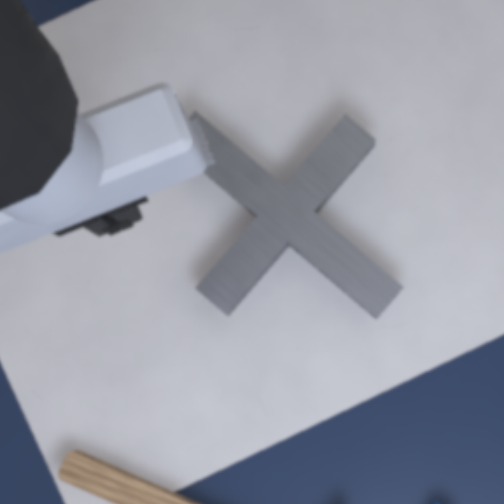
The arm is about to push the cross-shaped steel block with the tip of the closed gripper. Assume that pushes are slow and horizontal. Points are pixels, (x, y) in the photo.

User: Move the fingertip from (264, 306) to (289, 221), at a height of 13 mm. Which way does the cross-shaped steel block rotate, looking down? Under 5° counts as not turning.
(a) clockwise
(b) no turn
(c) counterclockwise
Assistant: b
